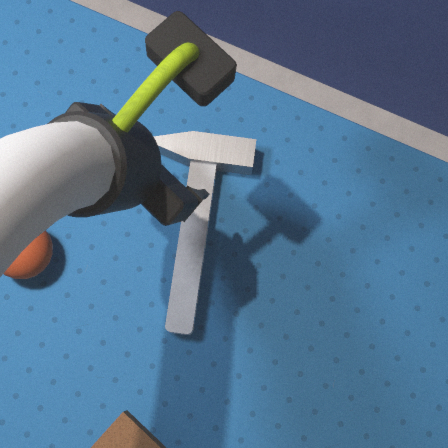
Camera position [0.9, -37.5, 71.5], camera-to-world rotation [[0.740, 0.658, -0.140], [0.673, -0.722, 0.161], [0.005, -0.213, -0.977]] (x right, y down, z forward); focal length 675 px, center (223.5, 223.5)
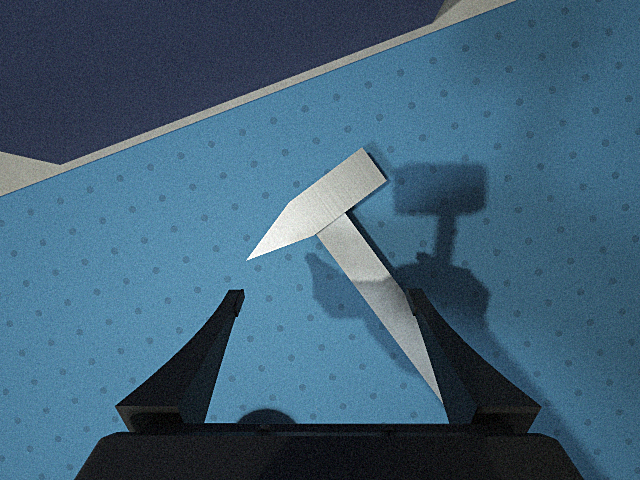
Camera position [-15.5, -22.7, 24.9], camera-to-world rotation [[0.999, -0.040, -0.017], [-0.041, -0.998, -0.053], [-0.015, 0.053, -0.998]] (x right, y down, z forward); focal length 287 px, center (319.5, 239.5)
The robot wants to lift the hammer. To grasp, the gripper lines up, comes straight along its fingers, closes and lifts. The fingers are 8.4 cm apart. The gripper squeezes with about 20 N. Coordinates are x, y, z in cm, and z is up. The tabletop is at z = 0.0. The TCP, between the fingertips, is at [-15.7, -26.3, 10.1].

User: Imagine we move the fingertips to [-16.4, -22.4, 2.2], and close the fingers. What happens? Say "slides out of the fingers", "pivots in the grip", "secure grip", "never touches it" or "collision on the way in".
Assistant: slides out of the fingers

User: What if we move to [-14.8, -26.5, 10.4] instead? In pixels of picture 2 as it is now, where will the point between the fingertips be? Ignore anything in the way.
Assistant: [342, 298]

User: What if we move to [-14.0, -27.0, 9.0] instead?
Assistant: [355, 300]

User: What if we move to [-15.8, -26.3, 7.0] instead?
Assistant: [322, 280]

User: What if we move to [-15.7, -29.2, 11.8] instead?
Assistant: [327, 363]

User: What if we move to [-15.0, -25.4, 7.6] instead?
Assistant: [335, 267]

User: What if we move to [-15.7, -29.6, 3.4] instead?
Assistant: [326, 315]

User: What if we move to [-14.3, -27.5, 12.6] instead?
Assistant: [357, 333]

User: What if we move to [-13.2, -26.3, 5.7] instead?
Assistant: [361, 275]
